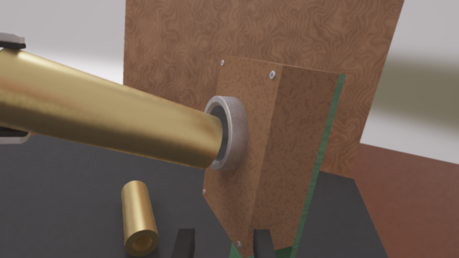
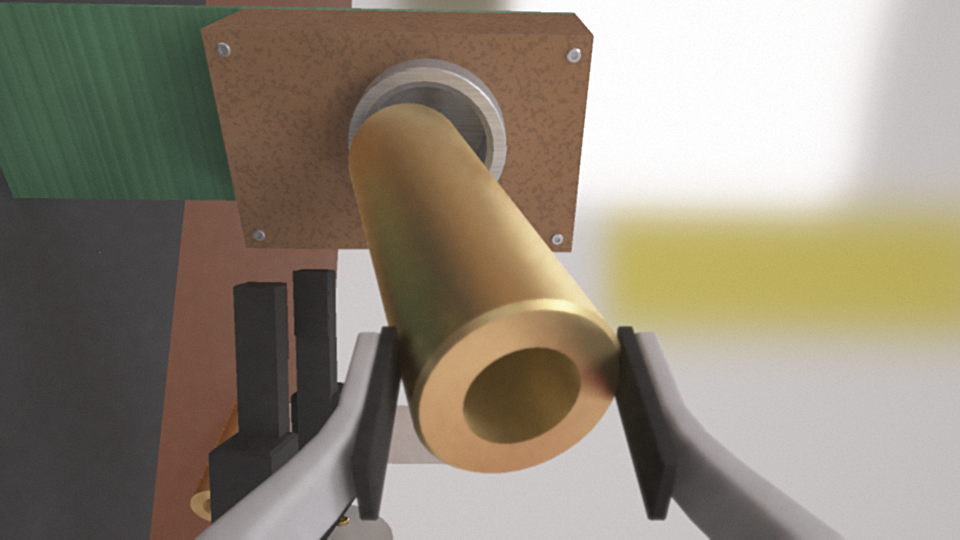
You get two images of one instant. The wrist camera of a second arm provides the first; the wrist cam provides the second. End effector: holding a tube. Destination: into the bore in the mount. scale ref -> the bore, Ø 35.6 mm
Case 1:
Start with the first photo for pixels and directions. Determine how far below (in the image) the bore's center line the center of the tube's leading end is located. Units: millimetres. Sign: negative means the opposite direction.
+5.8
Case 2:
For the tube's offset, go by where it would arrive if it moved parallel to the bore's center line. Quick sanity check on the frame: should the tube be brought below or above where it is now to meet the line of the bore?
Above
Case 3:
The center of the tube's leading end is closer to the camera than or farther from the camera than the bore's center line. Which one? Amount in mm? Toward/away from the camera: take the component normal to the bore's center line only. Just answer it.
Closer, 0.1 mm
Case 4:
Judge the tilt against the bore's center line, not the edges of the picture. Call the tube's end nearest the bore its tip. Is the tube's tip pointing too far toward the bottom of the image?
Yes
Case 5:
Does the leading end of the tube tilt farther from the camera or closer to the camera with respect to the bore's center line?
Farther
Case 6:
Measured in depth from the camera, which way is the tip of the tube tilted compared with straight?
Away from the camera
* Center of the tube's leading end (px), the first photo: (207, 142)
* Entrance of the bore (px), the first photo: (214, 133)
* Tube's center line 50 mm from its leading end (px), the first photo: (125, 119)
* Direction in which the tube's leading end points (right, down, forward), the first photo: [0.82, 0.27, 0.50]
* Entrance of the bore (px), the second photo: (426, 149)
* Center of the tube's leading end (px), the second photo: (407, 161)
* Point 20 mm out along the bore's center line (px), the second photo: (421, 175)
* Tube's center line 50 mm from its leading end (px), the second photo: (445, 238)
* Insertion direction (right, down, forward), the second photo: [0.00, -0.52, 0.86]
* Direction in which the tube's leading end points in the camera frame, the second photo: [-0.27, -0.49, 0.83]
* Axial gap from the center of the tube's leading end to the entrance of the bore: 4.7 mm
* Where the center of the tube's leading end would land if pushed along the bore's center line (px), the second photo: (408, 155)
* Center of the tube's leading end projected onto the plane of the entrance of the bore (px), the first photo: (214, 142)
